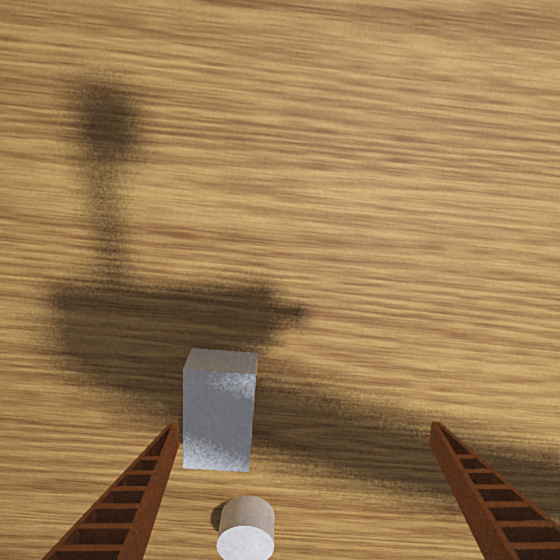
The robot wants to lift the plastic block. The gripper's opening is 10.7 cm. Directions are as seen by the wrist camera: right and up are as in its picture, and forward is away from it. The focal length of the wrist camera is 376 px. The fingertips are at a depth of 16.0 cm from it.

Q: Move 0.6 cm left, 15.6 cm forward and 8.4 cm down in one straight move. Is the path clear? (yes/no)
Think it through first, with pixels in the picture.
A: Path of the gripper's tip: [304, 433] to [285, 457]
Height above the table: 14.5 cm to 2.6 cm
After 16.9 cm, a finger hits the plastic block at [219, 451].
Answer: no

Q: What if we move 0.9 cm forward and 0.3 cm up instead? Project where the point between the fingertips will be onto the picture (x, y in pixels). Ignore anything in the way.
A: [302, 418]

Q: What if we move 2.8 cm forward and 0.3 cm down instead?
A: [300, 415]
